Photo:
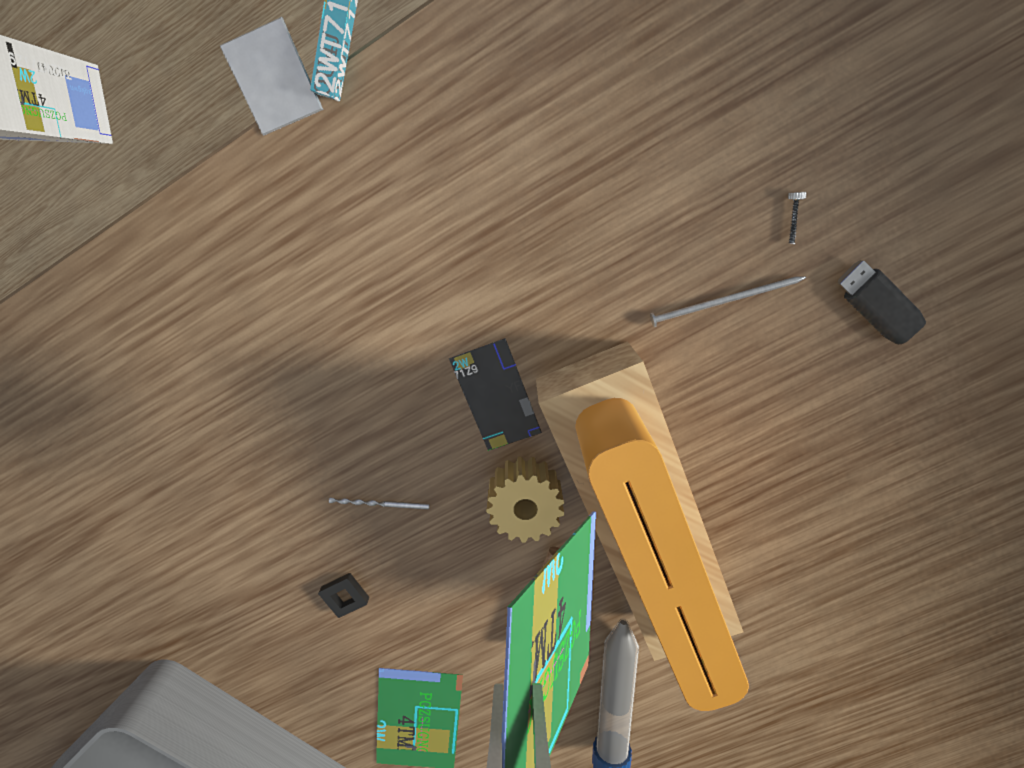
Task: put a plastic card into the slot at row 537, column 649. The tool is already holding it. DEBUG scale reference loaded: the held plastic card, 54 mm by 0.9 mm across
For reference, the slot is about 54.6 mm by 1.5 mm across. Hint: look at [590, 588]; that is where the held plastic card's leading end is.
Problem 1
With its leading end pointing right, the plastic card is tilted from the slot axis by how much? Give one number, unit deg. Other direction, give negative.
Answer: 13

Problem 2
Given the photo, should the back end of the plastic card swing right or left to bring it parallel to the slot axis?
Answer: Right

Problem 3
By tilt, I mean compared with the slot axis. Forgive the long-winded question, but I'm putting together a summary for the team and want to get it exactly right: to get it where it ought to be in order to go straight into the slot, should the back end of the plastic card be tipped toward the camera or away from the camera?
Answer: Away

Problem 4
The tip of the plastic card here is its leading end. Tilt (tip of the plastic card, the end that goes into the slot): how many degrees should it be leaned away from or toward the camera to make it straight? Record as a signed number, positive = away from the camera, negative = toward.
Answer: -24°

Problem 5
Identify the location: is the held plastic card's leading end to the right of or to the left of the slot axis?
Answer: Left

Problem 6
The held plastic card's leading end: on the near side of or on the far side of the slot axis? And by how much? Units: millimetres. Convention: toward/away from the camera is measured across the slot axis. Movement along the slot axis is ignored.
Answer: Near side, 9.9 mm

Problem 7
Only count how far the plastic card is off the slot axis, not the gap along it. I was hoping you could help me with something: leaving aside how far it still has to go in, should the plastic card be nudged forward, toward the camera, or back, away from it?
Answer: back

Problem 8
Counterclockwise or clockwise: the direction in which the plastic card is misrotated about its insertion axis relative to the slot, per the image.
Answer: clockwise

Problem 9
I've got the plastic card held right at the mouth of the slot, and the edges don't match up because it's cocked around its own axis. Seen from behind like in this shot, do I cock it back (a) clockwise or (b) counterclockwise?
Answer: b

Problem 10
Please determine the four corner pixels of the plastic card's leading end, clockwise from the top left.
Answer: [592, 515], [595, 515], [588, 661], [585, 660]

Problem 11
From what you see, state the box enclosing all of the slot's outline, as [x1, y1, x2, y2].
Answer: [625, 483, 671, 586]

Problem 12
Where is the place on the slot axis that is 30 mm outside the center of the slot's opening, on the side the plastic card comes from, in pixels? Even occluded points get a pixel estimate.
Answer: [669, 588]

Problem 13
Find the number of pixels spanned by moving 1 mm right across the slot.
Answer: 2.5

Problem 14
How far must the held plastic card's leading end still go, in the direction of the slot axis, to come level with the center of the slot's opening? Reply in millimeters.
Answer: 31.9 mm

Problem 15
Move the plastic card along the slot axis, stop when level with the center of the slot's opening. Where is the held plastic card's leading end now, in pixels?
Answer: [580, 533]

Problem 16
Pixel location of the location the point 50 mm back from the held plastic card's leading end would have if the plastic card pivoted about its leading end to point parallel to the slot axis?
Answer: [616, 720]
